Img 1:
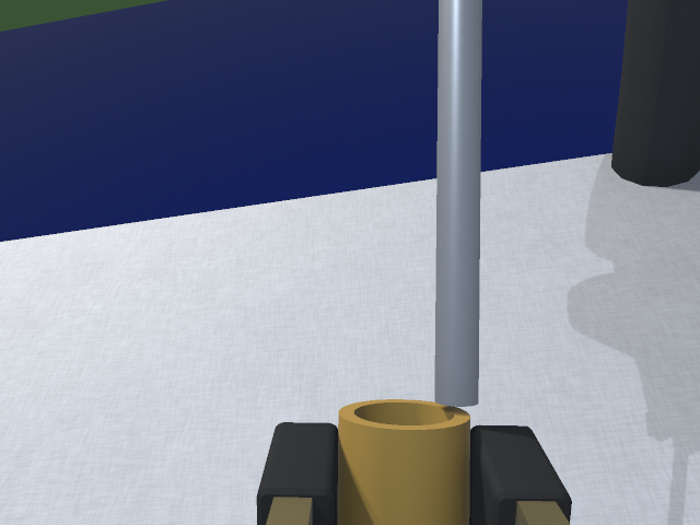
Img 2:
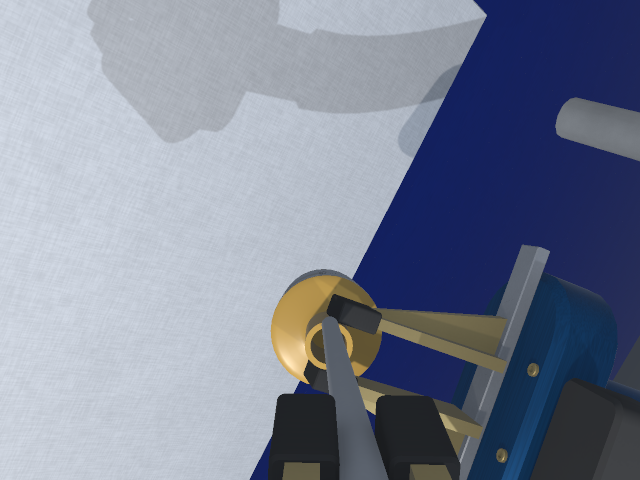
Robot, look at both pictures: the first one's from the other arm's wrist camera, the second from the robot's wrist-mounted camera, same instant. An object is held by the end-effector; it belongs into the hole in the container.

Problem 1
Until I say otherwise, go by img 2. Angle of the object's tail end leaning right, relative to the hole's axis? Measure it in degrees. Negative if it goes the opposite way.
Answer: 0
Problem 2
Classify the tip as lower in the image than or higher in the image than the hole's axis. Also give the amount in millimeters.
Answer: 7.7 mm higher
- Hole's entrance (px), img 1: [403, 413]
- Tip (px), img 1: [456, 401]
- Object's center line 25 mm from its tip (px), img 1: [458, 219]
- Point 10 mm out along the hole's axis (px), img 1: [404, 337]
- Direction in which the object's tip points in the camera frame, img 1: [-0.01, 1.00, -0.02]
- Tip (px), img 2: [329, 324]
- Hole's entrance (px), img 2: [328, 345]
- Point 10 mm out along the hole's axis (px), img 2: [329, 350]
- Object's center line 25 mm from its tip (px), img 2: [332, 336]
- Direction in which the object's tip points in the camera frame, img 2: [-0.01, 0.01, 1.00]
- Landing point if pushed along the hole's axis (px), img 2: [329, 324]
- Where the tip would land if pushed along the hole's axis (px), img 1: [456, 409]
